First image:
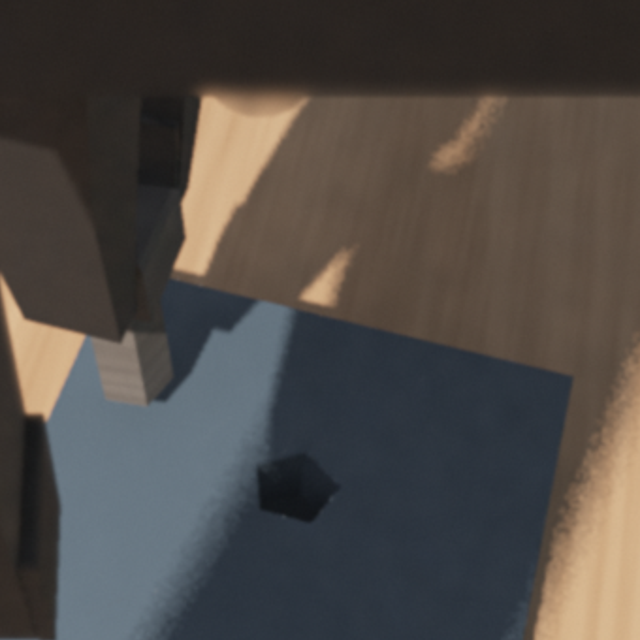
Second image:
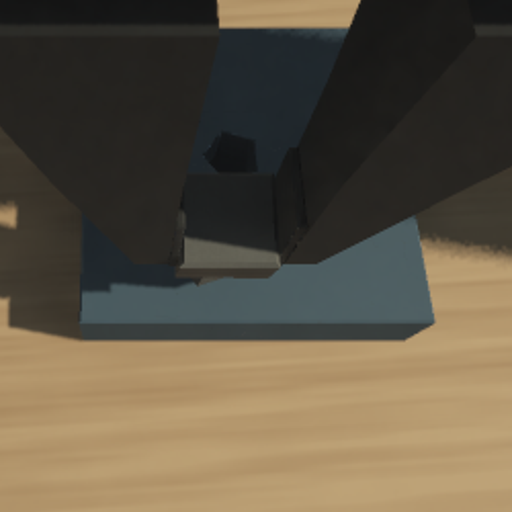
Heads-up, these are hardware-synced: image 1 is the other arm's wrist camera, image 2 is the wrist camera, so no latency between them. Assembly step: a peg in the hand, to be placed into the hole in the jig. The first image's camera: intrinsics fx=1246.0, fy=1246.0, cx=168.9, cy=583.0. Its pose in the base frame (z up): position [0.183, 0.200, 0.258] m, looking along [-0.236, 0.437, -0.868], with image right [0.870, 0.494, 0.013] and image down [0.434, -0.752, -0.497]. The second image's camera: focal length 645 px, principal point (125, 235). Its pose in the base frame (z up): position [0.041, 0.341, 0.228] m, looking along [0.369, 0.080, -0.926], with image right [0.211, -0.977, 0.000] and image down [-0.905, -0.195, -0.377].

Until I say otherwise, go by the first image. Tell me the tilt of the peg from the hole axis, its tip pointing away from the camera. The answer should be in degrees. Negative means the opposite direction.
-2
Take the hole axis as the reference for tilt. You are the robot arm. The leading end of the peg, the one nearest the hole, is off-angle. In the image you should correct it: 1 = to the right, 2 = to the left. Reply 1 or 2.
2
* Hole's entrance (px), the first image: (295, 486)
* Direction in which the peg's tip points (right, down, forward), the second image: [0.00, 0.25, 0.97]
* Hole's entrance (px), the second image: (232, 155)
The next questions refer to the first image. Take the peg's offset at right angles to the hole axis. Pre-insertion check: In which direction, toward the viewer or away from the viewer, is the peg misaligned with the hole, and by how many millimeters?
Away from the viewer, 18.2 mm
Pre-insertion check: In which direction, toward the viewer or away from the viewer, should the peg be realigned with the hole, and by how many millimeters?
Toward the viewer, 18.2 mm
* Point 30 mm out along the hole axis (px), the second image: (250, 96)
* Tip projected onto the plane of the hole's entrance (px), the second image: (202, 268)
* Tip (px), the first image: (136, 379)
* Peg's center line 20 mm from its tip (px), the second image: (215, 242)
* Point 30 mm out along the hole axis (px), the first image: (312, 387)
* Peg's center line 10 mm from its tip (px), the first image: (128, 344)
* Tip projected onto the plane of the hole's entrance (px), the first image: (136, 399)
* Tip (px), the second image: (204, 260)
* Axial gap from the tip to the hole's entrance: 6.1 mm
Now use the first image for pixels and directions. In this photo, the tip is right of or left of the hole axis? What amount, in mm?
32.2 mm left
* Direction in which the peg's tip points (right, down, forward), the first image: [0.11, 0.53, 0.84]
